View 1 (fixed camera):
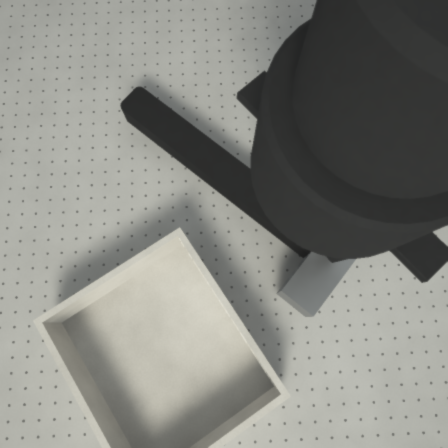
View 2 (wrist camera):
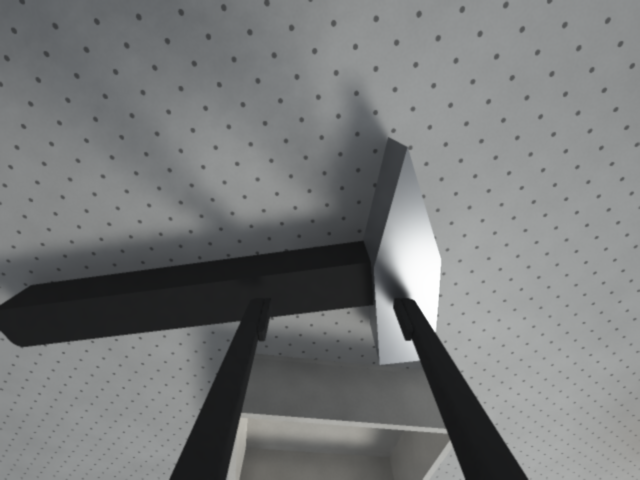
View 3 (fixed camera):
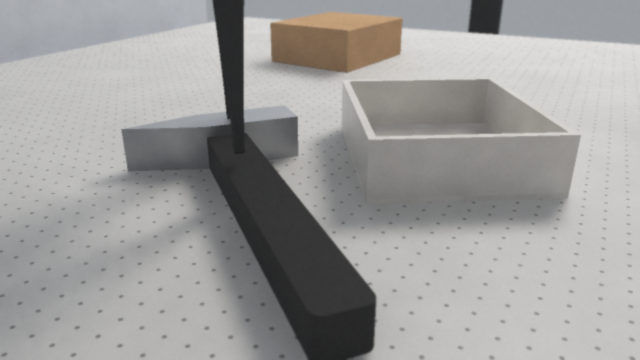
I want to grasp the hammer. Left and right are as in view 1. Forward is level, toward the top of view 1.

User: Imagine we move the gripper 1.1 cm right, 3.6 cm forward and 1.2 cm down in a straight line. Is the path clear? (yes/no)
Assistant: no
